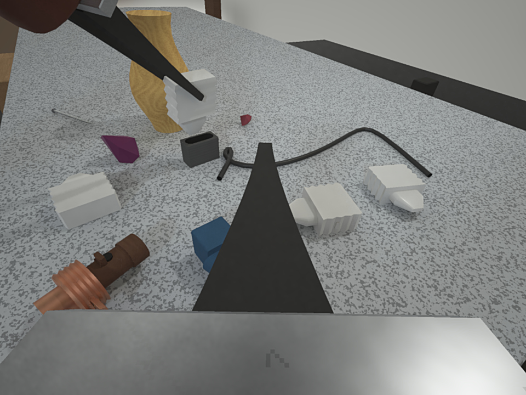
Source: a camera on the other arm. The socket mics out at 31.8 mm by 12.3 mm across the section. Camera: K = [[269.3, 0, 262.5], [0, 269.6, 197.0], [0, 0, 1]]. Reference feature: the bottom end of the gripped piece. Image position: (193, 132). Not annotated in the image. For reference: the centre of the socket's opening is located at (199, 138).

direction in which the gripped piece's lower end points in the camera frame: [-0.14, 0.67, 0.73]
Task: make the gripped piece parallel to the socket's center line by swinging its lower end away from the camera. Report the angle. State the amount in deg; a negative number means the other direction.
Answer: -8
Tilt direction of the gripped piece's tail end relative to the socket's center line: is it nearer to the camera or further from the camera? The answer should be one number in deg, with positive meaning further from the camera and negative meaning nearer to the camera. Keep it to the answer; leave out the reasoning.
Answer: -8
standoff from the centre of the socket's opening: 0.0078 m
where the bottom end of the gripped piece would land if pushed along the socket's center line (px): (194, 139)
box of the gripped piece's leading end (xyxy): [188, 130, 198, 135]
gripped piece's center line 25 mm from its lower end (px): (192, 110)
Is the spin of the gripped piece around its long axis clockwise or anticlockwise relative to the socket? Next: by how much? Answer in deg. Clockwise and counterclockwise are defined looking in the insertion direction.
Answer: 4° anticlockwise
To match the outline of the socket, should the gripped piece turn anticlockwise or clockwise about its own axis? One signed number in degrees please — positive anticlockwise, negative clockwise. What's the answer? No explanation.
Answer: -4
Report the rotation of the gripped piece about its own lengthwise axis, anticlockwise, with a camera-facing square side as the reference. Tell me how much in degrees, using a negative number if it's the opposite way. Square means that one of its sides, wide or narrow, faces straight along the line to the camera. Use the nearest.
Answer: +31
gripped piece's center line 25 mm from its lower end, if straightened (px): (190, 109)
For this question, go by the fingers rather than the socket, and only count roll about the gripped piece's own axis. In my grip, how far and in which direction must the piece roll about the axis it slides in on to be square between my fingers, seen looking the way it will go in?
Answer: 11° counterclockwise
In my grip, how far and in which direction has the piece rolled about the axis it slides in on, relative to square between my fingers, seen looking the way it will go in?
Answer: 11° clockwise
